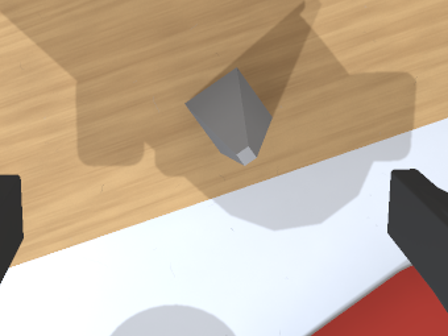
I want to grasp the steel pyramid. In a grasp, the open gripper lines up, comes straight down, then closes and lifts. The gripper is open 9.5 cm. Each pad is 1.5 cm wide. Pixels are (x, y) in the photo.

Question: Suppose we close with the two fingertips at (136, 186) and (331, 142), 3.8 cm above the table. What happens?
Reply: It slips out as the fingers close.
